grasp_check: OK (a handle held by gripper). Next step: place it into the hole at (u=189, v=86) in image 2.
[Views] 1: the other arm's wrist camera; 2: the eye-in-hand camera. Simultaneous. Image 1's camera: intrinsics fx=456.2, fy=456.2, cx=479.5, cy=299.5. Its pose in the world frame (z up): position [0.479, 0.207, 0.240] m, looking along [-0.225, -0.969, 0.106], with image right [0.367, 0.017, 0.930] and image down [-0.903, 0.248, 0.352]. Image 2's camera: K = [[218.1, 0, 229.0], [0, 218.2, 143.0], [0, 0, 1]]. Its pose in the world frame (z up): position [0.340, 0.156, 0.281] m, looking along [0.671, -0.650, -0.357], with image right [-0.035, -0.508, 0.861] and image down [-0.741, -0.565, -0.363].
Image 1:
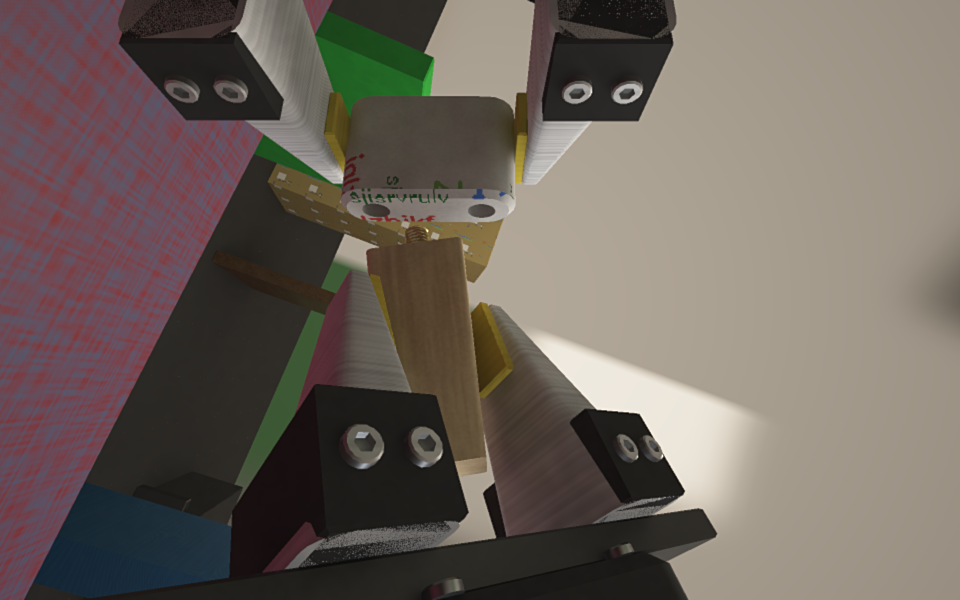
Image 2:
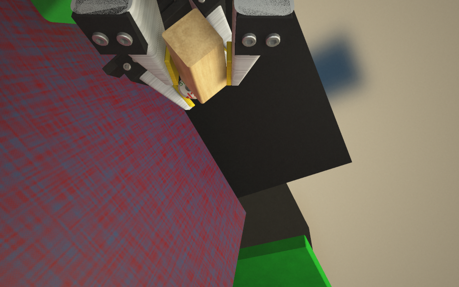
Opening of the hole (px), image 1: [376, 210]
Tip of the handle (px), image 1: [416, 232]
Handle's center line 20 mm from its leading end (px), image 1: [423, 302]
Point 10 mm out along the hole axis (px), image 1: [372, 249]
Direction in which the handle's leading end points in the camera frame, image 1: [-0.15, -0.86, 0.48]
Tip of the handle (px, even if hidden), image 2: [206, 86]
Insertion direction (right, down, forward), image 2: [-0.01, -0.18, 0.98]
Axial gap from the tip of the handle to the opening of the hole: 2.0 mm
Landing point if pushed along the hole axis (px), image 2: [206, 86]
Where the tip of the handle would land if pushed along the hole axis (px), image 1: [416, 225]
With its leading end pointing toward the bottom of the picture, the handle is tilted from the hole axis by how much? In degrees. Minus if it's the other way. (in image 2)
14
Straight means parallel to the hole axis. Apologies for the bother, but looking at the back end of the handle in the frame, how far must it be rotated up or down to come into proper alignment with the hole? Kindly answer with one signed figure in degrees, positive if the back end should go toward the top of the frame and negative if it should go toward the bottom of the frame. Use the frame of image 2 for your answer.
-14°
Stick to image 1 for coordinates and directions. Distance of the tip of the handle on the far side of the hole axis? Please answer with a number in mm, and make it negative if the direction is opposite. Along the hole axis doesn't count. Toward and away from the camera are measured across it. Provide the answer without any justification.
5.1
